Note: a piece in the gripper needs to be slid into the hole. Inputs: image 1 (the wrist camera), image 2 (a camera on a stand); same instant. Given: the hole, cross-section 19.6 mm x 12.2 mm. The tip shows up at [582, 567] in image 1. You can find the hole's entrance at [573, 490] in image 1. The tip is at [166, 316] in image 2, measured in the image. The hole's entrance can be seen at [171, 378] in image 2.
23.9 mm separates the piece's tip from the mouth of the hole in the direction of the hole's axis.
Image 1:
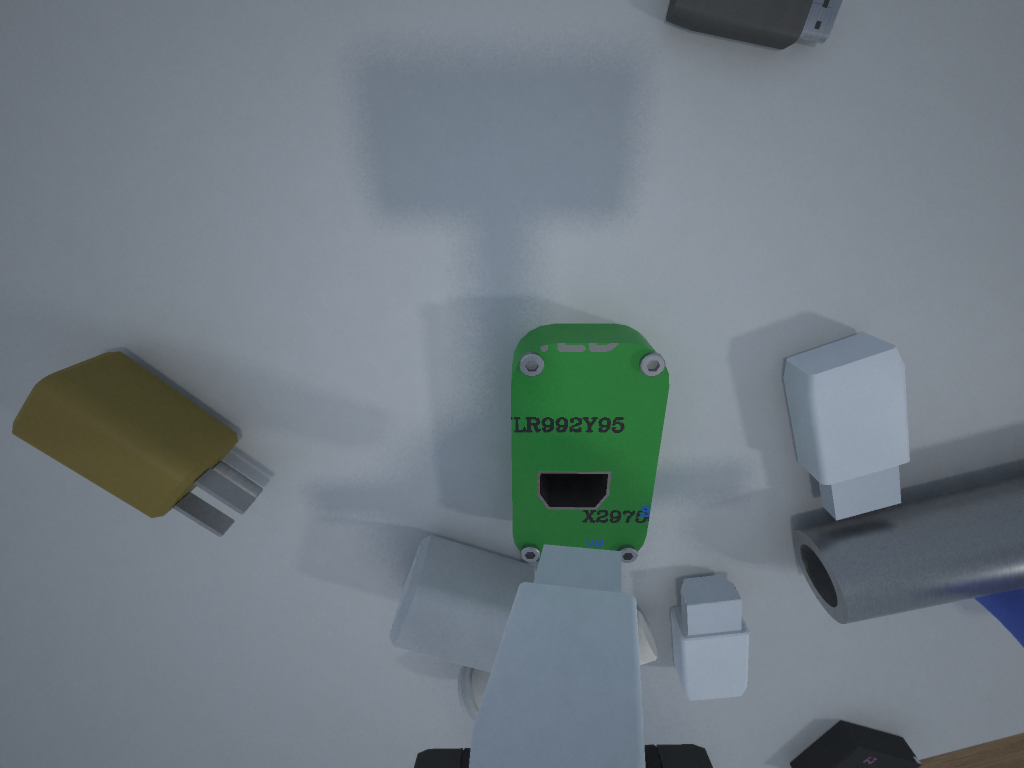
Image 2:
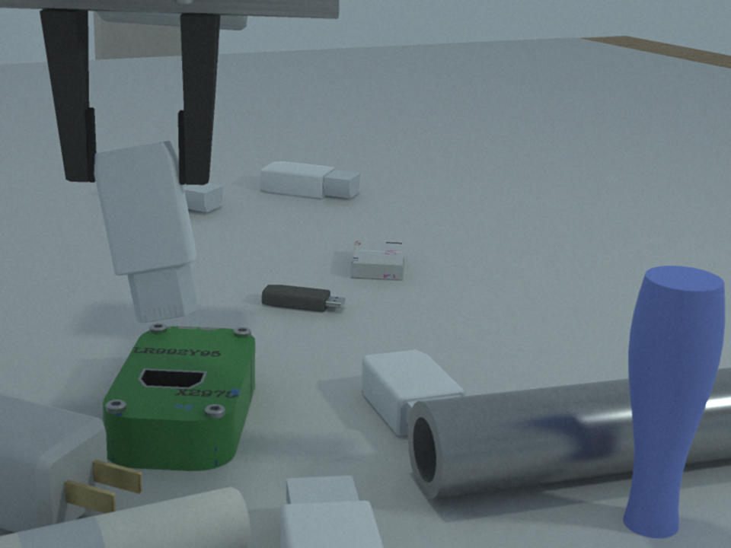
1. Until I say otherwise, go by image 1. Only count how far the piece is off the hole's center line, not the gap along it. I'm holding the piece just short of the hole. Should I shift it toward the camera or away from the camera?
I should shift it toward the camera.

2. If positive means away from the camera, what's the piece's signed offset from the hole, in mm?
+4.8 mm

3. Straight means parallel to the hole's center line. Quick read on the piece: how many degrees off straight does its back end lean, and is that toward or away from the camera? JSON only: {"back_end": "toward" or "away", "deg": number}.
{"back_end": "toward", "deg": 13}

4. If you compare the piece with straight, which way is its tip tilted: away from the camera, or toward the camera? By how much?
Away from the camera, 13 degrees

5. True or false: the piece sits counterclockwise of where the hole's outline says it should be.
True.

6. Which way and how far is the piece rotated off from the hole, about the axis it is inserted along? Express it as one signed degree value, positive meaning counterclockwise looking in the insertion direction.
+4°

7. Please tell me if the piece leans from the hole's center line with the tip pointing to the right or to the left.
right

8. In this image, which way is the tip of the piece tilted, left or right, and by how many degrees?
Right, 10 degrees
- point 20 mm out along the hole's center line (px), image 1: [581, 540]
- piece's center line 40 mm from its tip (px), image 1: [562, 723]
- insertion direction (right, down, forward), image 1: [0.02, -0.41, 0.91]
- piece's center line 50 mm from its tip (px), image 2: [135, 160]
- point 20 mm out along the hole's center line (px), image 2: [170, 322]
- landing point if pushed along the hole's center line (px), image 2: [168, 385]
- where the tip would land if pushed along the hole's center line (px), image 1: [572, 503]
